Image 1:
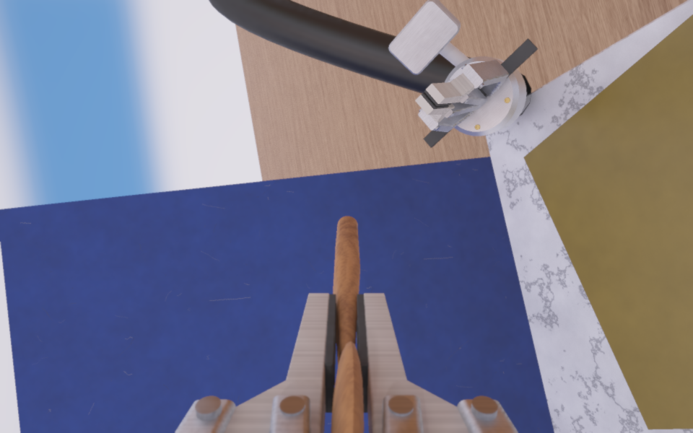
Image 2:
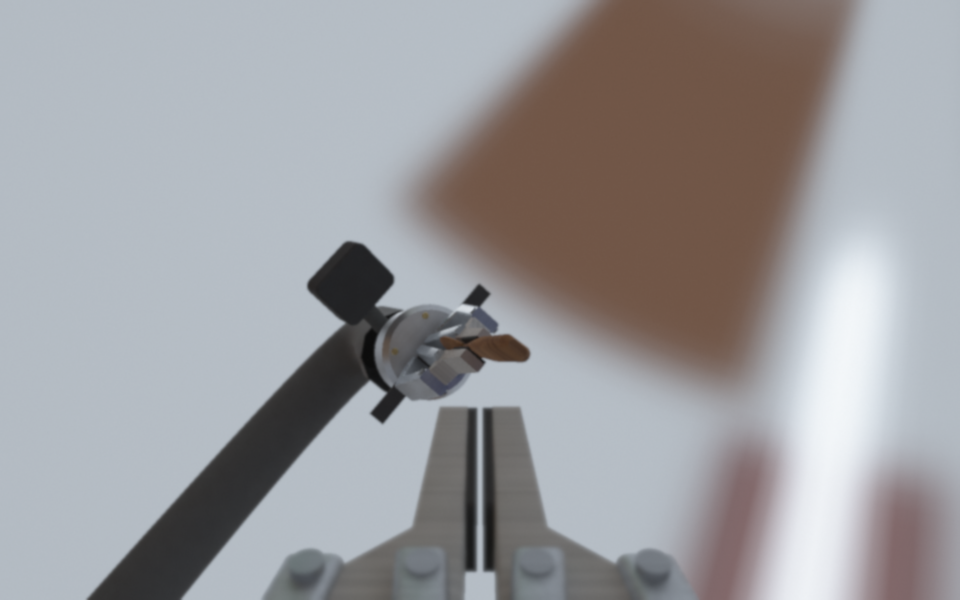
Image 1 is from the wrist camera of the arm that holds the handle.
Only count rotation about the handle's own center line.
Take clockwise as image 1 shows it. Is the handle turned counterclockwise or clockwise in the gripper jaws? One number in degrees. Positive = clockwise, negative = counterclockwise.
5
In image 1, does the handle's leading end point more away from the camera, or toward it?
Away
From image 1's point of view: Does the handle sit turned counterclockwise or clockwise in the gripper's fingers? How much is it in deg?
Clockwise, 5 degrees
